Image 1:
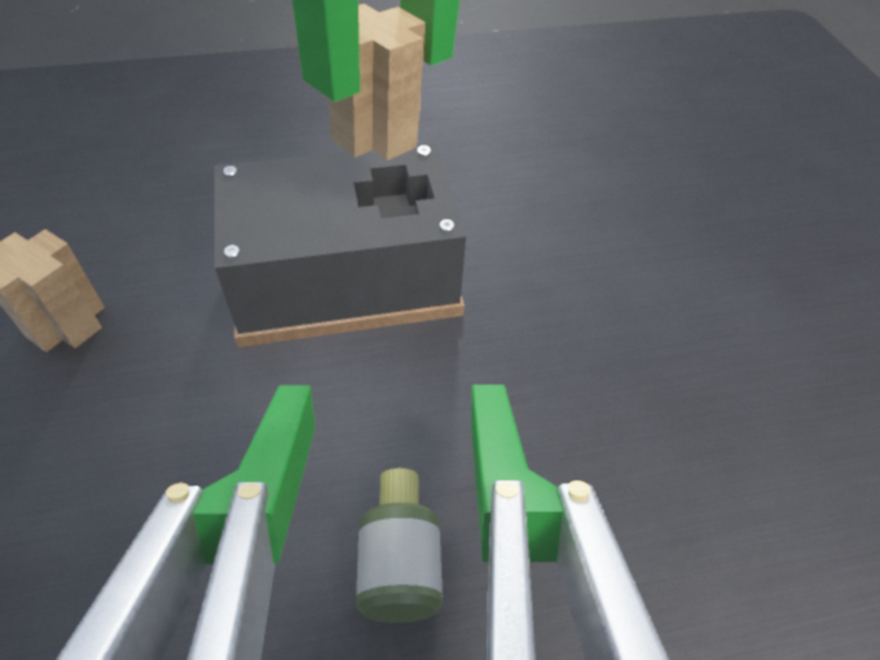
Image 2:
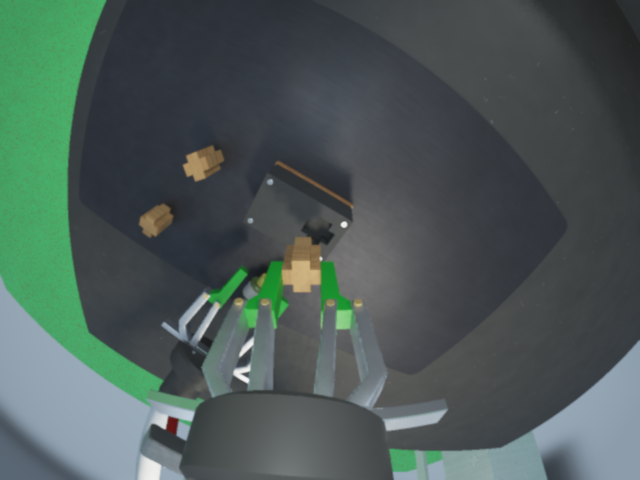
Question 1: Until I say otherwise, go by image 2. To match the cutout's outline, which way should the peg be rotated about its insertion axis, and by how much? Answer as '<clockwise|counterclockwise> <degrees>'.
clockwise 31
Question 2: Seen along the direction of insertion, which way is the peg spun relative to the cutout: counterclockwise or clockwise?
It's spun counterclockwise.
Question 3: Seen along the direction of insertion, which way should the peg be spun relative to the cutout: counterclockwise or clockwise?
It should be spun clockwise.
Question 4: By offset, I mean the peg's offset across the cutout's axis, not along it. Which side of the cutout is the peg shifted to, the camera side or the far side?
The far side, 3.9 mm.
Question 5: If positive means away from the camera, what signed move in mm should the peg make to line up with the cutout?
-3.9 mm
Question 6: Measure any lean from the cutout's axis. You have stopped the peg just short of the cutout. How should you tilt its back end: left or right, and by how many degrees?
Left, 4°
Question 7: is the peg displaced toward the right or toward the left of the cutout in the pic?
toward the left
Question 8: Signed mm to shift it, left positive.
-7.9 mm
